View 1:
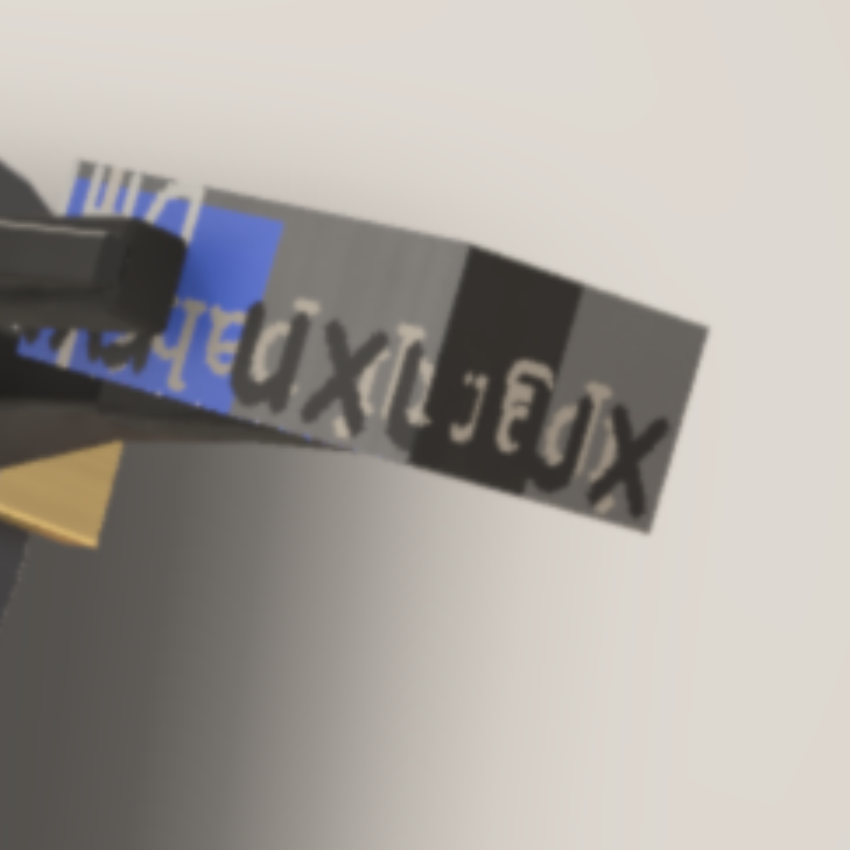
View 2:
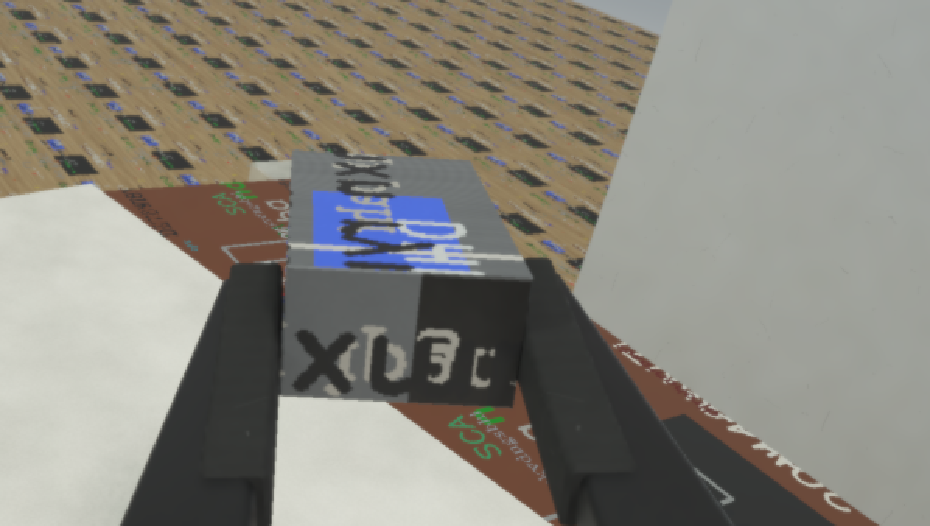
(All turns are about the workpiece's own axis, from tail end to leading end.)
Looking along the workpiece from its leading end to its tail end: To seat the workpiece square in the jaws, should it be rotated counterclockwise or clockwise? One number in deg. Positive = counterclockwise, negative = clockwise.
-5
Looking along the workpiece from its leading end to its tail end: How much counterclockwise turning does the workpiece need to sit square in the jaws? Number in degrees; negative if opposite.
-5
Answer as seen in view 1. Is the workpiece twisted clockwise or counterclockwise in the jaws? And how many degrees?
5 degrees counterclockwise
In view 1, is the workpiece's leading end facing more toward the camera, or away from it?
Toward
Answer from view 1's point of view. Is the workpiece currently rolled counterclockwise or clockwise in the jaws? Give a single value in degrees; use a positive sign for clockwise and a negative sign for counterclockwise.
-5
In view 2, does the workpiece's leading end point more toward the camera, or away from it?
Away
